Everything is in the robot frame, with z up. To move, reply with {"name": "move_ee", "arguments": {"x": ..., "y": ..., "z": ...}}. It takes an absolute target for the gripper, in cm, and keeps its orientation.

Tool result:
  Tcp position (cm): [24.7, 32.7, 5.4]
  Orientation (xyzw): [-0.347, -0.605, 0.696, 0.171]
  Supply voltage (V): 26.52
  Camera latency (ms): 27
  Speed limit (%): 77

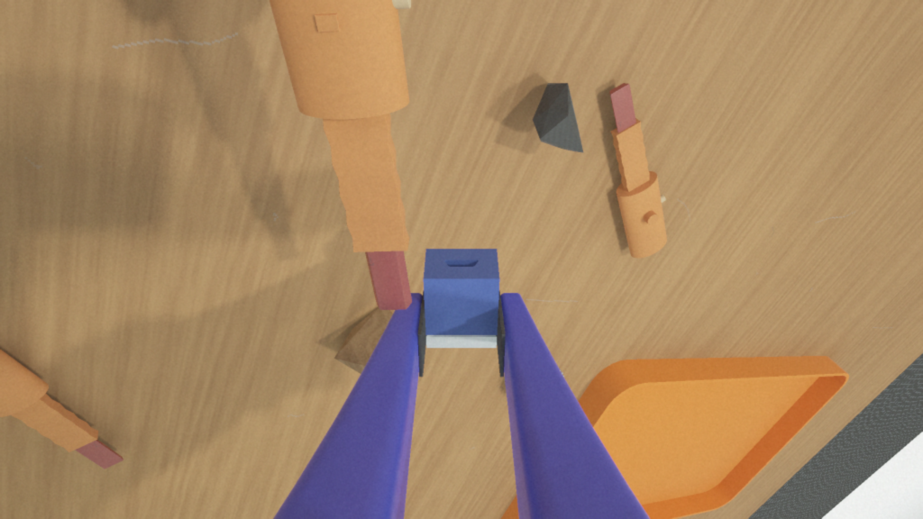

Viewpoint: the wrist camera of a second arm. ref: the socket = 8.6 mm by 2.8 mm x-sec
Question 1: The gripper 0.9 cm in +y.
{"name": "move_ee", "arguments": {"x": 24.7, "y": 33.6, "z": 5.4}}
